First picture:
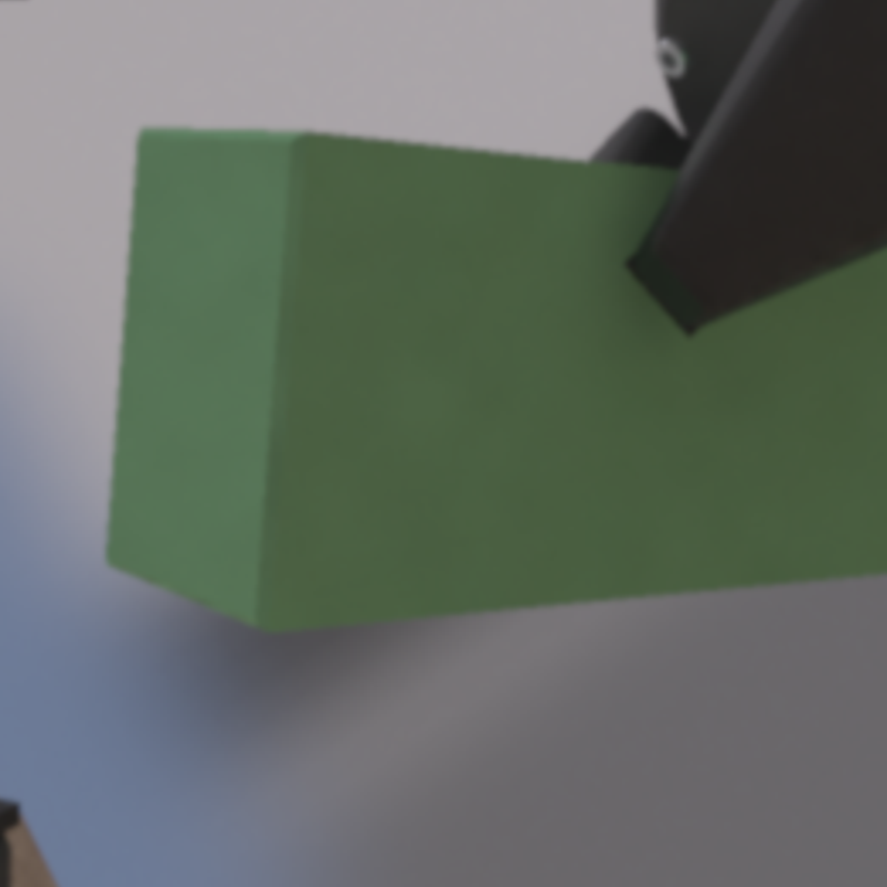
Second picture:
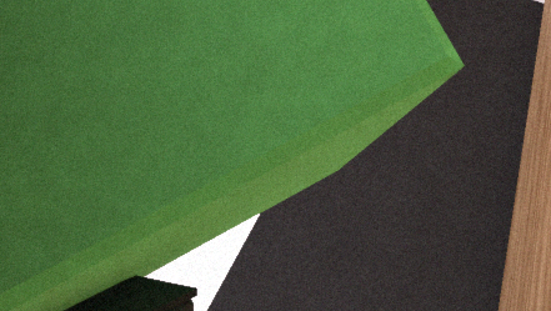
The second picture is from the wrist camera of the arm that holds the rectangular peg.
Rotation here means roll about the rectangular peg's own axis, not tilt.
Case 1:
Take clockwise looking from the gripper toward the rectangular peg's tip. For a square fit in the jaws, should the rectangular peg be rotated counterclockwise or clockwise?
clockwise
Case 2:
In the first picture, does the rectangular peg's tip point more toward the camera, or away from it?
toward
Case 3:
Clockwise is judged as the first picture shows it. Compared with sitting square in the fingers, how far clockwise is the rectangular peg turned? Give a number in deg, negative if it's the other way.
28
